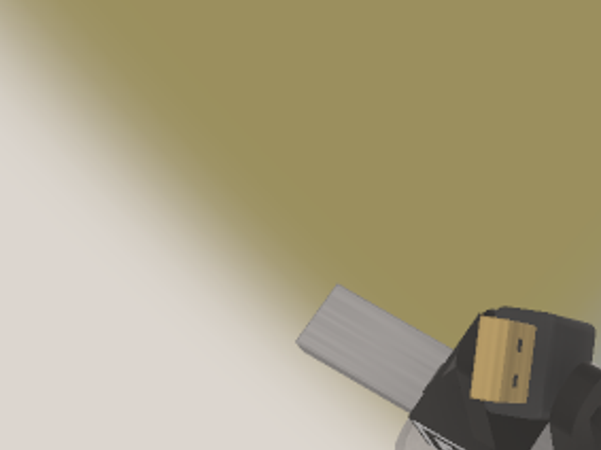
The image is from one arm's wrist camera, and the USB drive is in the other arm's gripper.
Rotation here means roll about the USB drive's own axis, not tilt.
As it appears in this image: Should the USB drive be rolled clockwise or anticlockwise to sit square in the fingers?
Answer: Clockwise
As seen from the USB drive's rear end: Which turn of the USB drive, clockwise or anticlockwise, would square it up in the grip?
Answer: Anticlockwise
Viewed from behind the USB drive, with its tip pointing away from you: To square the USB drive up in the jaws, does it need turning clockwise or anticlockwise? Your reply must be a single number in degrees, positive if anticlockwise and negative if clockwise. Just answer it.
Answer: 20
